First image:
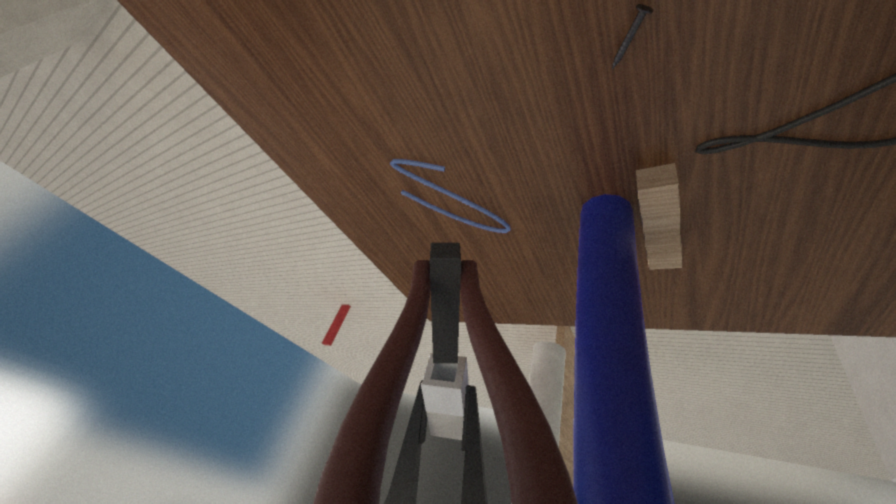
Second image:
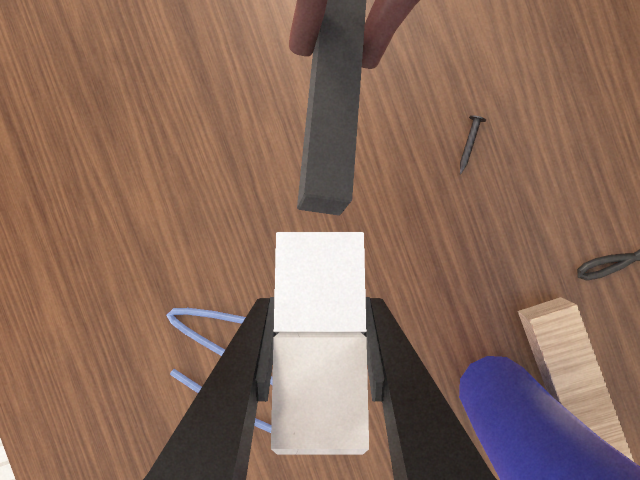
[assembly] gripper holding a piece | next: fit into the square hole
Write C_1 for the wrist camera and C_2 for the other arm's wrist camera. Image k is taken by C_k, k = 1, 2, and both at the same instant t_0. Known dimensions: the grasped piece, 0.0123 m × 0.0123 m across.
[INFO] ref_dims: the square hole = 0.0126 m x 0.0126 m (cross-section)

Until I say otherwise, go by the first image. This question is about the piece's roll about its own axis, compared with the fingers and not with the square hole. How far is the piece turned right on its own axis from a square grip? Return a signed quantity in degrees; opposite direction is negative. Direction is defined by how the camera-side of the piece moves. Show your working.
Across its tip, its midline runs from (434,354) to (456,354)
Square in the fingers, that would run from (434,354) to (456,354)
So it's rolled about 0°
Final answer: 0
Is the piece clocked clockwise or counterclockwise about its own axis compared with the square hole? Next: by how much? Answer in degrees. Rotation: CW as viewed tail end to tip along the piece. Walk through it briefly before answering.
Across its tip, its midline runs from (434,354) to (456,354)
Matched to the square hole, that would run from (434,352) to (456,355)
So it's rolled about 11° counterclockwise
Final answer: Counterclockwise, 11°
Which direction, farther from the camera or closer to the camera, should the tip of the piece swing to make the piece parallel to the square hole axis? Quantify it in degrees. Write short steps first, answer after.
If it were straight, the piece would be seen about 40° from end-on
It's seen about 39° from end-on
Its tail end leans 40 - 39 = 1° closer to the camera, so its tip points farther from the camera
Final answer: Closer, 1°
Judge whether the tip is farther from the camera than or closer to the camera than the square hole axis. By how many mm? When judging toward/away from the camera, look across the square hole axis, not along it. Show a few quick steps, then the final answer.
The first image: tip at (445,354), square hole at (444,370)
The second image: tip at (323,206), square hole at (320,242)
Let g be the gap along the axis, d the offset away from the first image's camera, and s the offset to the right in the first image
s ≈ 1.4 mm
In the first image it looks 7.6 mm out along the axis: 0.61 g + 0.79 d = 7.6
In the second image it looks 9.5 mm out along the axis: 0.97 g - 0.25 d - 0.08 s = 9.5
Solving: g = 10.3 mm, d = 1.6 mm
Final answer: Farther, 1.6 mm
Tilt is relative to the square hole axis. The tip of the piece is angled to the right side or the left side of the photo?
It is angled to the left side.
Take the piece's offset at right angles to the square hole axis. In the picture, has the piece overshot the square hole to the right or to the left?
It has overshot to the right.
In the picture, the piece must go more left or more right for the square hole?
More left
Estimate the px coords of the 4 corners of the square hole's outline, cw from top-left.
(435,359), (458,361), (454,382), (430,379)
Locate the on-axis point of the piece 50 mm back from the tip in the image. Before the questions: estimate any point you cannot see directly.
(445,276)
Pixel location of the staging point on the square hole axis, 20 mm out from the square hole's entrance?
(441,343)
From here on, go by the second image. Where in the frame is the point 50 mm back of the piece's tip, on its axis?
(337,43)
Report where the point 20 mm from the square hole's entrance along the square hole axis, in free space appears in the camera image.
(320,169)
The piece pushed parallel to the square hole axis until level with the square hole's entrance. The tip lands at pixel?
(323,244)
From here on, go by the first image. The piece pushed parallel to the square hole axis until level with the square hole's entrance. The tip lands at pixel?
(447,367)
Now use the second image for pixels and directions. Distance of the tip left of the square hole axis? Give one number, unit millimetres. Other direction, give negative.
-0.9
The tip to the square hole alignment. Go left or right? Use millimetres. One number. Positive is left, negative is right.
0.9
